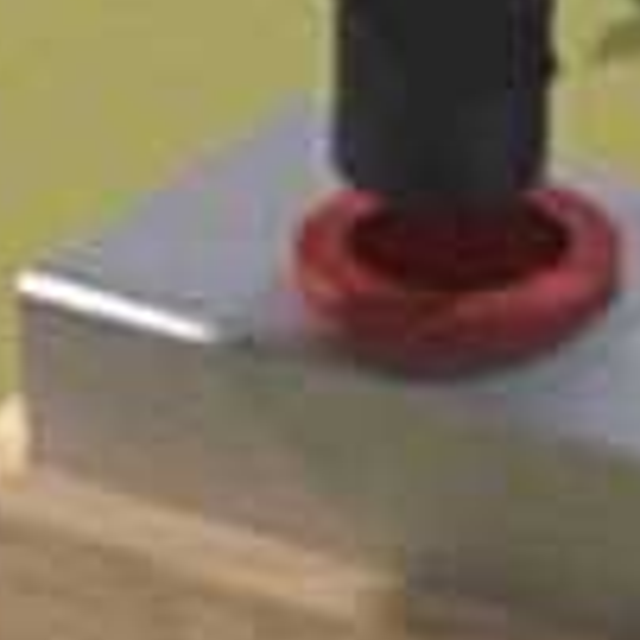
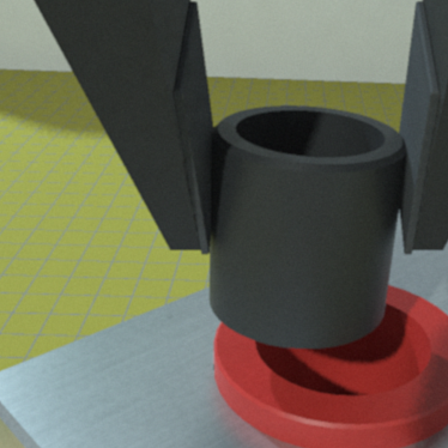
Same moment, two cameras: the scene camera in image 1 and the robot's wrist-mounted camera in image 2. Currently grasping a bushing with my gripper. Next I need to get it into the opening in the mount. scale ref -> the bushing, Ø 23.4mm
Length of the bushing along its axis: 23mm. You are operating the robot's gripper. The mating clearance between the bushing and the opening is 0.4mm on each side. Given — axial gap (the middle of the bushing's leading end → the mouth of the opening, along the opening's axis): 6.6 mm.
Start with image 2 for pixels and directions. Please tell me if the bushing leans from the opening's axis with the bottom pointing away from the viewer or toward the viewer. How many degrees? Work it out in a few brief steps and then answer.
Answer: If it were straight, the bushing would be seen about 58° from end-on
It's seen about 60° from end-on
Its top leans 60 - 58 = 2° away from the viewer, so its bottom points toward the viewer
So: Toward, 2°
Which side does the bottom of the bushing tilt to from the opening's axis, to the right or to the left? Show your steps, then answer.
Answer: Bottom at [297, 298]
20 mm back along its center line: [308, 156]
If it were straight, that would be at [302, 157]
The difference has a component of 5.9 px to the right
At about 8.26 px/mm, that's 5.9 / 8.26 = 0.7 mm
Its top leans asin(0.7 / 20) = 2° that way, so its bottom points to the left
So: Left
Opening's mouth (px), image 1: [459, 240]
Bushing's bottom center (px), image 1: [440, 159]
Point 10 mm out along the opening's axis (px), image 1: [459, 156]
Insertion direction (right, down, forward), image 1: [-0.05, 0.89, 0.44]
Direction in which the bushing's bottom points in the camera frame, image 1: [-0.08, 0.88, 0.47]
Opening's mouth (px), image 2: [342, 339]
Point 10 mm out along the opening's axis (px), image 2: [347, 276]
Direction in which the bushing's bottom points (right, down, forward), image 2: [-0.07, 0.89, 0.45]
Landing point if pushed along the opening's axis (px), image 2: [295, 339]
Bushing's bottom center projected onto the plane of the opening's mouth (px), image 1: [440, 214]
